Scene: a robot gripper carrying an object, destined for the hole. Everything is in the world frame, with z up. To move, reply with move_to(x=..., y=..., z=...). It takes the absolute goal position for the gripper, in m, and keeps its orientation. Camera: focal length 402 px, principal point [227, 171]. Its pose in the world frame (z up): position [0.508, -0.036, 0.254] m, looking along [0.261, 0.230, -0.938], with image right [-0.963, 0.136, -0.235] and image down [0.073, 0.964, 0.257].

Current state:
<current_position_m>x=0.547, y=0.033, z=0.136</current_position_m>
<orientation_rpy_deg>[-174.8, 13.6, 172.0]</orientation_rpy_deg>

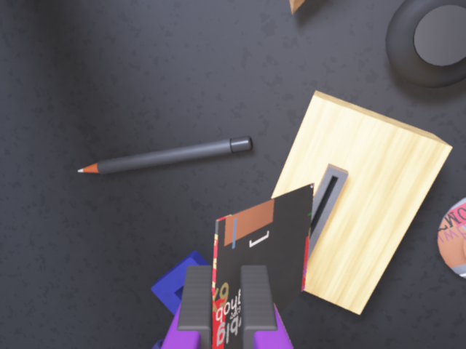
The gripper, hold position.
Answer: move_to(x=0.547, y=0.033, z=0.136)
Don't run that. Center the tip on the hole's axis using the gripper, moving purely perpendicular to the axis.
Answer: move_to(x=0.545, y=0.035, z=0.136)
